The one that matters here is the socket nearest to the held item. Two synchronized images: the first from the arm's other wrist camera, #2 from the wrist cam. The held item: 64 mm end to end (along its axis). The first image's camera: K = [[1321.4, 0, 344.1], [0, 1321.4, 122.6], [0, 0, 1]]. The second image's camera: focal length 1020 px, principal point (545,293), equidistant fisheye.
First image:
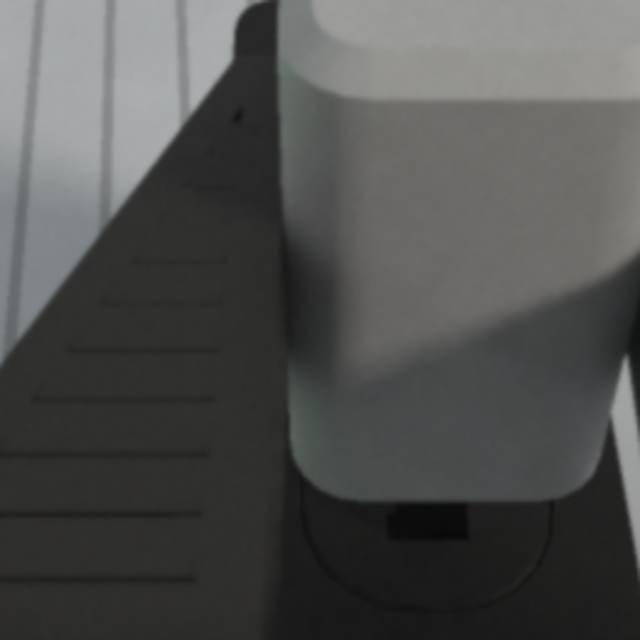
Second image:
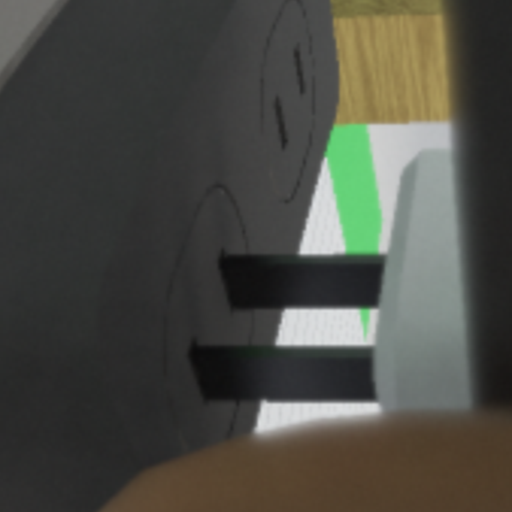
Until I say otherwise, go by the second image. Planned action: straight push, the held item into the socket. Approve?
Yes. It's lined up and straight, so guide it straight in.
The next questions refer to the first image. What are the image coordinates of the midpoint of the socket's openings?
(424,465)
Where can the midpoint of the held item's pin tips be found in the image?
(425,466)
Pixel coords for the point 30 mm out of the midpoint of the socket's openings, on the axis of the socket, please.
(443,258)
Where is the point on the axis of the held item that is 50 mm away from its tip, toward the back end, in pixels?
(462,68)
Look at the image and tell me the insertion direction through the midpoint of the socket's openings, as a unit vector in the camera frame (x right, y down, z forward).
[-0.01, 0.73, 0.68]
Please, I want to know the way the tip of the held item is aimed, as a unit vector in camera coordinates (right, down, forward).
[-0.01, 0.73, 0.68]
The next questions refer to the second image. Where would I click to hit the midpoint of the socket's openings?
(214,324)
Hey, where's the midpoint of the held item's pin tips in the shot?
(215,326)
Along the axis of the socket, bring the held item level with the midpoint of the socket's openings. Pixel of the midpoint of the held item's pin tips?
(214,326)
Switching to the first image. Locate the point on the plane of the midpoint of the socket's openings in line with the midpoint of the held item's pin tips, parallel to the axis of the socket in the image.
(425,467)
